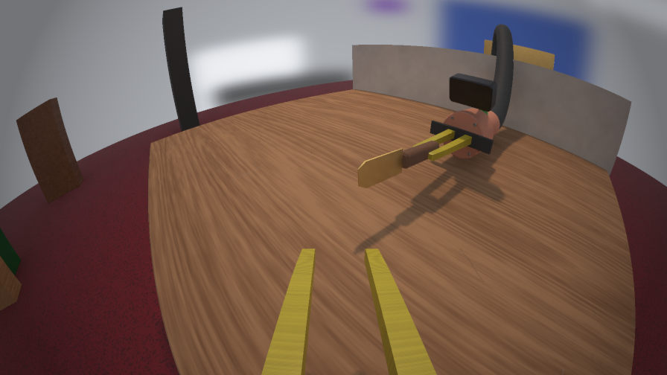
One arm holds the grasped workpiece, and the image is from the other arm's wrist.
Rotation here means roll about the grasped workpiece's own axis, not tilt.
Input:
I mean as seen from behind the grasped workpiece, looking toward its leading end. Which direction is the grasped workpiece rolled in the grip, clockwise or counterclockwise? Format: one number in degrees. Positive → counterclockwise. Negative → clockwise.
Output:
-6
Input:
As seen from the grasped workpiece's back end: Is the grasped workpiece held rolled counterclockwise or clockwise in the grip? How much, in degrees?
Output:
clockwise, 6 degrees
